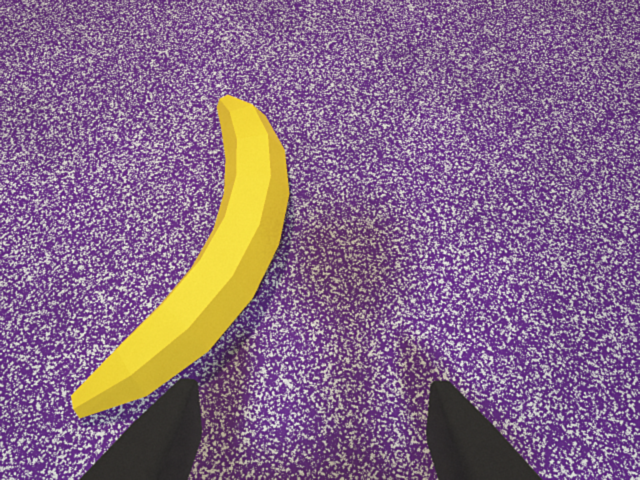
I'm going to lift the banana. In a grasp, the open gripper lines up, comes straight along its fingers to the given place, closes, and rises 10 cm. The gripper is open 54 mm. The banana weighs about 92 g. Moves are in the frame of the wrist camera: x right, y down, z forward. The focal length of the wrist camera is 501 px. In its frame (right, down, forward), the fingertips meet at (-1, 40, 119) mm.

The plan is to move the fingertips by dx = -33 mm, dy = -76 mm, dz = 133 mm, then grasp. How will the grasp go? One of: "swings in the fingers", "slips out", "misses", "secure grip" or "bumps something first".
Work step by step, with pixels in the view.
Open fingertips: (197, 167) and (305, 168)
Their height above the table: 14 mm
Way in: clear.
The fingers overlap it by 31 mm from their tips.
Width at the pads: 32 mm
Once gripped, the pads press on it about 10° from head-on.
Weight: about 92 g
Center of mass: (225, 233)
The pads can hold that.
Answer: secure grip
